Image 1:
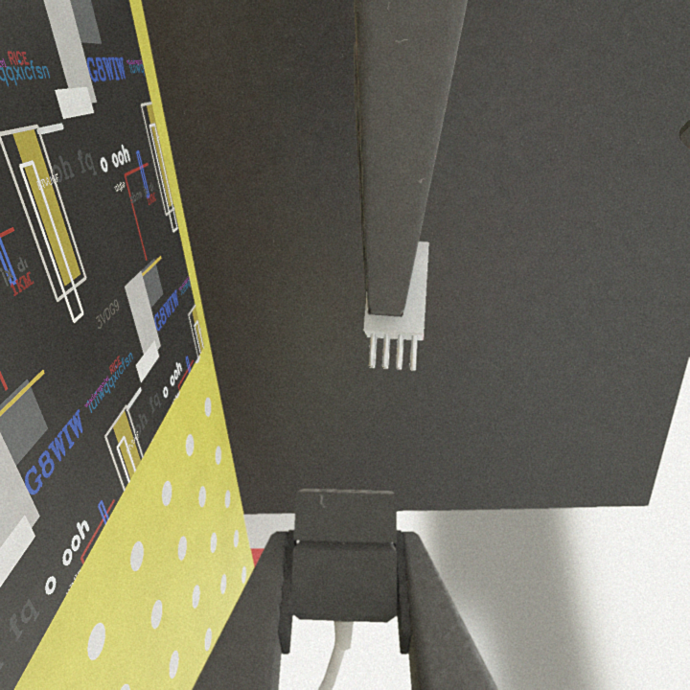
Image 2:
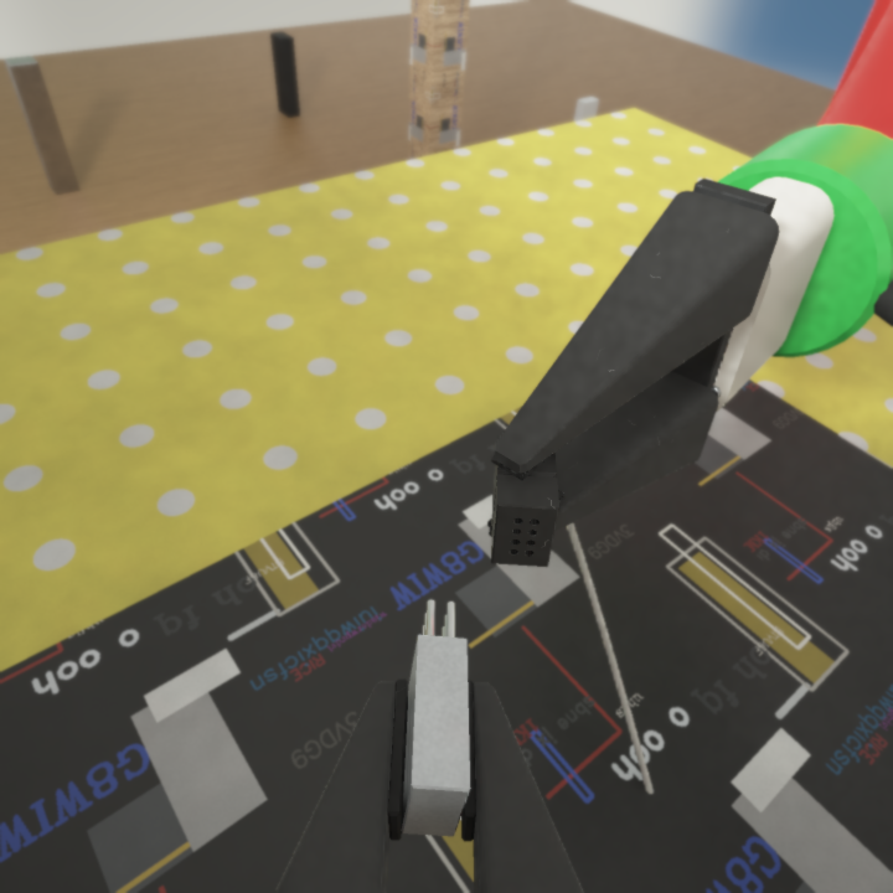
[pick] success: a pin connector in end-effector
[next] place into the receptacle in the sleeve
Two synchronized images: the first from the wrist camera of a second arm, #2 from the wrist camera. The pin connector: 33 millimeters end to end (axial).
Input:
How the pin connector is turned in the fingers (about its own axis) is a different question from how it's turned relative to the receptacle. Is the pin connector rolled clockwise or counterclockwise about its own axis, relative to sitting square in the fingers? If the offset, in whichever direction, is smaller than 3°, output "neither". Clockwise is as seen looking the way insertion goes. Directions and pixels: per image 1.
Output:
clockwise
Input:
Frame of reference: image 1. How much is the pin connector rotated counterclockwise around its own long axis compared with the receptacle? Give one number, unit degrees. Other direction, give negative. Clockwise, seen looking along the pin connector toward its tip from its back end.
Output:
-7
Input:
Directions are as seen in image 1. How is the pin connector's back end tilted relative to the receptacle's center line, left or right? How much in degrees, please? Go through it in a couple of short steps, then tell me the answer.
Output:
Tip at (391, 367)
10 mm back along its center line: (394, 329)
If it were straight, that would be at (392, 330)
The difference has a component of 2.3 px right
At about 3.86 px/mm, that's 2.3 / 3.86 = 0.6 mm
Its back end leans asin(0.6 / 10) = 3° that way, so its tip points left
So: right, 3°
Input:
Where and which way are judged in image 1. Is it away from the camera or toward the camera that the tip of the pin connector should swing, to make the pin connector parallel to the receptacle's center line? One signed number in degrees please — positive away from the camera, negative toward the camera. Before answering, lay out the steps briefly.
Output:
Tip at (391, 367)
10 mm back along its center line: (394, 329)
If it were straight, that would be at (392, 330)
The difference has a component of 0.6 px toward the camera
At about 1.0 px/mm, that's 0.6 / 1.0 = 0.6 mm
Its back end leans asin(0.6 / 10) = 3° that way, so its tip points away from the camera
So: -3
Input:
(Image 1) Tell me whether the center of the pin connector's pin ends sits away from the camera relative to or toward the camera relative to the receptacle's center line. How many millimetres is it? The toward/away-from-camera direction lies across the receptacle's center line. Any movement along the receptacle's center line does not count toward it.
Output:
away, 17.4 mm
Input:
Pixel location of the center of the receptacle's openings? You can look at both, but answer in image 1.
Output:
(346, 490)
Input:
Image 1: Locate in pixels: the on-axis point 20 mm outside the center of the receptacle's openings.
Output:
(349, 396)
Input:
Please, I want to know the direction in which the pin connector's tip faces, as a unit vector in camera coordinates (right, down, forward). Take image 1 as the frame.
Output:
[-0.08, 0.98, -0.17]
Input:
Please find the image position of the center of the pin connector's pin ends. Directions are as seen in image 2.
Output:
(437, 621)
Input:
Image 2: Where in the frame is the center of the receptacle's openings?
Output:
(523, 537)
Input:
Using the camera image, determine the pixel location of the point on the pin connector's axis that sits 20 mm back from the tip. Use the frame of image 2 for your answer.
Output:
(435, 727)
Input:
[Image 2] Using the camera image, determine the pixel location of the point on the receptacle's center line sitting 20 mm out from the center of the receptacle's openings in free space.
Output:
(525, 614)
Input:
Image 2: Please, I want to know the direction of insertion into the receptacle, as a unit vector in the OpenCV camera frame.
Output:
[0.07, -0.66, 0.74]
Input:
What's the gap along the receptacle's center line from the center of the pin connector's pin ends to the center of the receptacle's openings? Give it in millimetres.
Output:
30.0 mm
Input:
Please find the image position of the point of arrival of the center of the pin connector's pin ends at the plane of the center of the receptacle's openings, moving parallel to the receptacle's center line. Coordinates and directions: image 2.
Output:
(447, 500)
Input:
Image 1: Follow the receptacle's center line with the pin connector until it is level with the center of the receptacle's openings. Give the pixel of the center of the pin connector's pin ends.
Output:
(391, 489)
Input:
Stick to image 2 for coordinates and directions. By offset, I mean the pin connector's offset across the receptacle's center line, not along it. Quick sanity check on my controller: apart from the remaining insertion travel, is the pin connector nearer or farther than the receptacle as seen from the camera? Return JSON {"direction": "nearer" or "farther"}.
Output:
{"direction": "nearer"}
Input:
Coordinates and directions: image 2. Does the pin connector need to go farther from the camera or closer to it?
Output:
Farther from the camera, by 11.2 mm.
